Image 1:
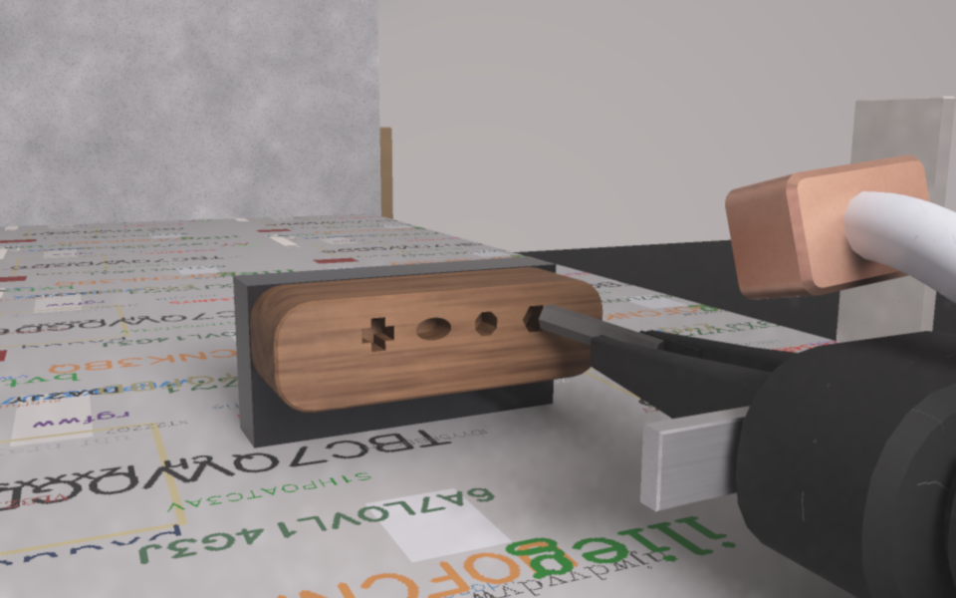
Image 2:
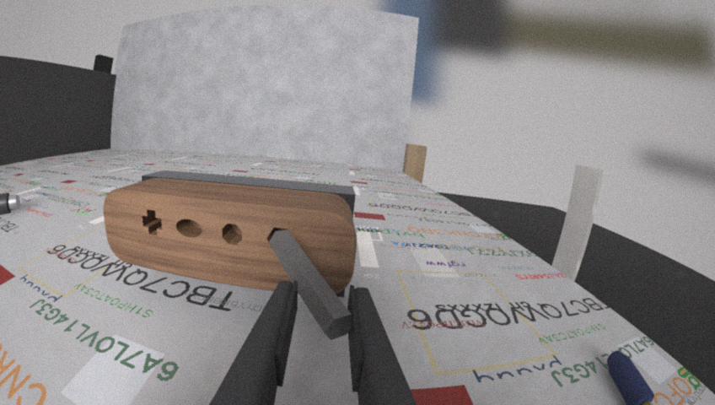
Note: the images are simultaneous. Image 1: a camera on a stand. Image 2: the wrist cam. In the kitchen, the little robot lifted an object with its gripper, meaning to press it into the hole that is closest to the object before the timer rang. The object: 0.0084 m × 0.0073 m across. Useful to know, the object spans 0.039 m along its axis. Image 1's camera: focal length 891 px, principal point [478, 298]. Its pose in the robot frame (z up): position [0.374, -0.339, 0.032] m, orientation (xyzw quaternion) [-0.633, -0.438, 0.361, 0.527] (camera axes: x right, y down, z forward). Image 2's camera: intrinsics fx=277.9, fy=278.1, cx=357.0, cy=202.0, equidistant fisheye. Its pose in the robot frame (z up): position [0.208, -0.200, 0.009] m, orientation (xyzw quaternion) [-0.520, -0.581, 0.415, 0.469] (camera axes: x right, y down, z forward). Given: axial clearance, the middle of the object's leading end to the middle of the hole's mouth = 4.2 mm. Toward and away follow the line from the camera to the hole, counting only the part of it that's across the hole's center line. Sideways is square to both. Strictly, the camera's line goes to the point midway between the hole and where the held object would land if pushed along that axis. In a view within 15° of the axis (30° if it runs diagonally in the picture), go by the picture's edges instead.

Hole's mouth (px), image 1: [535, 318]
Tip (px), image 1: [545, 316]
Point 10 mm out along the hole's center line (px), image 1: [552, 324]
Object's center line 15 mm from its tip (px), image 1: [587, 330]
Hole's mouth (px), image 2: [280, 239]
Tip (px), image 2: [281, 240]
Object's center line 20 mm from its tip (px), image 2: [306, 278]
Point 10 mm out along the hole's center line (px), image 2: [274, 251]
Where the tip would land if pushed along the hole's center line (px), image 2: [283, 236]
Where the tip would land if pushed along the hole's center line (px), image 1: [538, 313]

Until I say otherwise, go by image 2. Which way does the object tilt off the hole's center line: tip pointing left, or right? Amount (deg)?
32° left

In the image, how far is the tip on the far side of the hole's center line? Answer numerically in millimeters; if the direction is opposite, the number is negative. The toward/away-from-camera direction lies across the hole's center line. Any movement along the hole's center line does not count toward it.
-1.8

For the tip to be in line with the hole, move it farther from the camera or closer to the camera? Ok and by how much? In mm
1.8 mm farther

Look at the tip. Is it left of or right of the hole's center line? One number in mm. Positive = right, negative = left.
0.3
